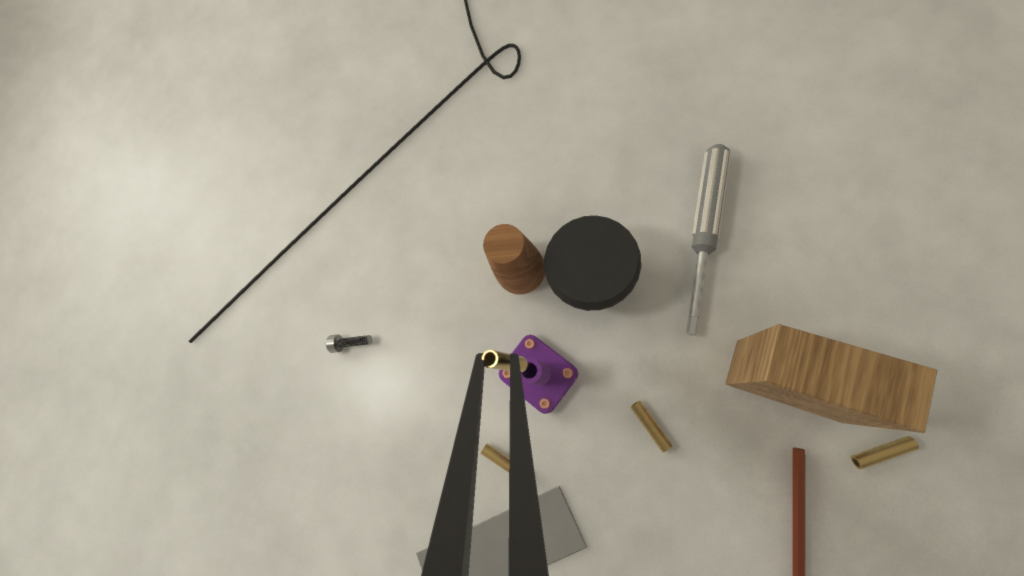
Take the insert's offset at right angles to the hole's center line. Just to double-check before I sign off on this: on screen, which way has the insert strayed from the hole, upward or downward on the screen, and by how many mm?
Upward, 1.3 mm

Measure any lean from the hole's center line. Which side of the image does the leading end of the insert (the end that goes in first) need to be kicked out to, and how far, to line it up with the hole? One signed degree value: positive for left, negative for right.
13.4°

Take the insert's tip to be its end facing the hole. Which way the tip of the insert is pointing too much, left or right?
It points too much to the right.

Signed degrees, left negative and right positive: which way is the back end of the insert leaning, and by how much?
-13.4°
